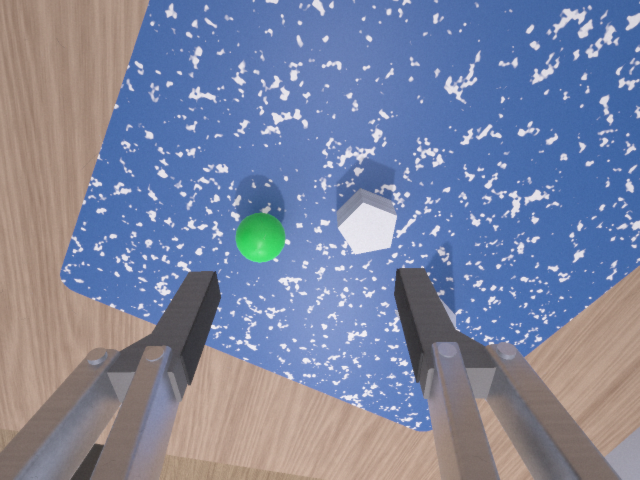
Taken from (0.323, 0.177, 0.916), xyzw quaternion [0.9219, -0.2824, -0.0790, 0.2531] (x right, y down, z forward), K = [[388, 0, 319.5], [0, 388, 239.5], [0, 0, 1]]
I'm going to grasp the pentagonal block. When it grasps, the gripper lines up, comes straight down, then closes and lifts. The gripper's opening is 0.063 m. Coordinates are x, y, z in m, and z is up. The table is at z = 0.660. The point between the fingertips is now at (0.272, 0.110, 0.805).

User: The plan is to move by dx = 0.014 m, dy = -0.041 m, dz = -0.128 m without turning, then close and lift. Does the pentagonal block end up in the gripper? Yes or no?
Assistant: No
